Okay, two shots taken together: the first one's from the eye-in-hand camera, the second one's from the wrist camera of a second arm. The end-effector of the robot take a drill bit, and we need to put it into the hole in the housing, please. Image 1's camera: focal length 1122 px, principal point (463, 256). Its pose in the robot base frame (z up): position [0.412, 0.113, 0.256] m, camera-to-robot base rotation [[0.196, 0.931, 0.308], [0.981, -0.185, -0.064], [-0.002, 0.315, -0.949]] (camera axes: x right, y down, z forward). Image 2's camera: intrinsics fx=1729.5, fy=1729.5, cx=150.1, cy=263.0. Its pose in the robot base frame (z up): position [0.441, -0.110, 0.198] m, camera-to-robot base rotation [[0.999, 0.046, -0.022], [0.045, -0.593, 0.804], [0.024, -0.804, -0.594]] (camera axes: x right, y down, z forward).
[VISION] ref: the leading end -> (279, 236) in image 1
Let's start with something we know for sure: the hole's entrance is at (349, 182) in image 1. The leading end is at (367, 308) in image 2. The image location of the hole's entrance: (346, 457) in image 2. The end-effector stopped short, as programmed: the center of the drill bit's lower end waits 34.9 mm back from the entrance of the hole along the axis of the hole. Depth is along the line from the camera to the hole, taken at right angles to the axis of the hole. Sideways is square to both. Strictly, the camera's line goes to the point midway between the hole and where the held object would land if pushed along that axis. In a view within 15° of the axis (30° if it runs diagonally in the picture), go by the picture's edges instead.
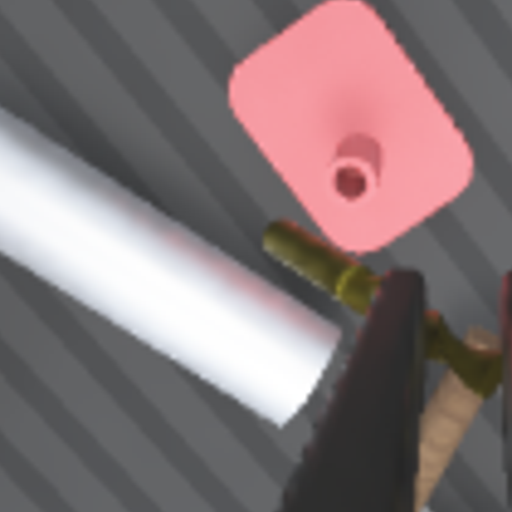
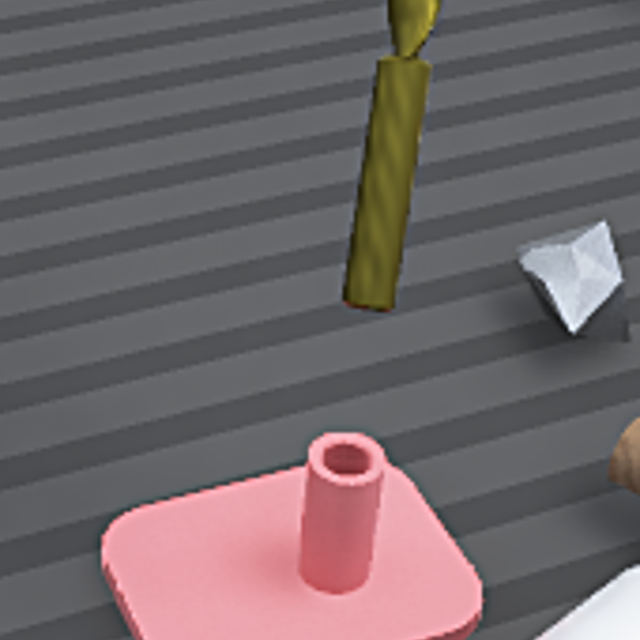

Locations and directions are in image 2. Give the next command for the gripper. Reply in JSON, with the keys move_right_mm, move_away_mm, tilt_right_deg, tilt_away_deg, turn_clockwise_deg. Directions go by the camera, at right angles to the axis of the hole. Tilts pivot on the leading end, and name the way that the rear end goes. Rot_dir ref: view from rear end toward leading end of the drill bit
{"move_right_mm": -0.2, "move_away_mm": 9.4, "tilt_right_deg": -2, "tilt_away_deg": -32, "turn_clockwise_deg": 0}
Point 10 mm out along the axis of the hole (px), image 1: (344, 195)
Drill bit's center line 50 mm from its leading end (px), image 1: (412, 322)
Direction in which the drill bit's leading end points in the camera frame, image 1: [-0.52, -0.26, 0.81]
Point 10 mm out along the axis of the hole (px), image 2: (353, 406)
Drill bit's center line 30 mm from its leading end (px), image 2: (402, 77)
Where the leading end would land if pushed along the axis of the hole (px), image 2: (342, 502)
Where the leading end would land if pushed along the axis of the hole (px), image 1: (305, 186)

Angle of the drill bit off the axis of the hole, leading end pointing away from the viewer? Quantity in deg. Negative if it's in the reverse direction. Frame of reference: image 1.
+15.3

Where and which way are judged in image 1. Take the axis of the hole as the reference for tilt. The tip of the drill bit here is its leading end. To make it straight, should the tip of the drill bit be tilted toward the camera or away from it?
The tip should be tilted 15.3° toward the camera.
